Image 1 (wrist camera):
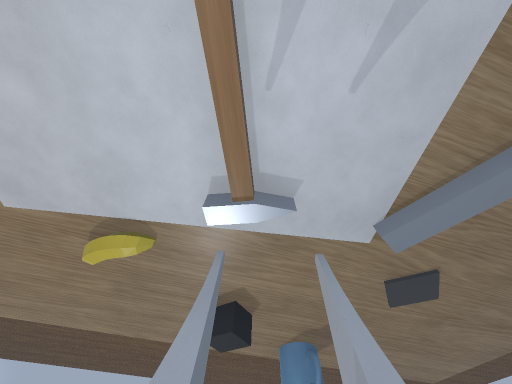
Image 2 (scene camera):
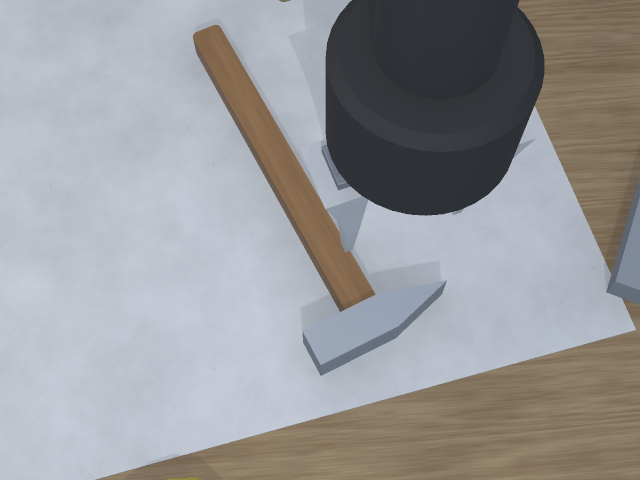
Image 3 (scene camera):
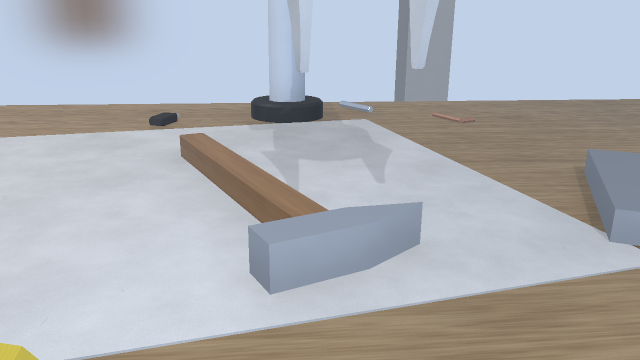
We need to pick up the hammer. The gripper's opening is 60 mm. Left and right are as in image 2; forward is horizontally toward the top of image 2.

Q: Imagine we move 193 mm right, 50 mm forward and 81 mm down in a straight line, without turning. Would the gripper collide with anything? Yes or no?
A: Yes
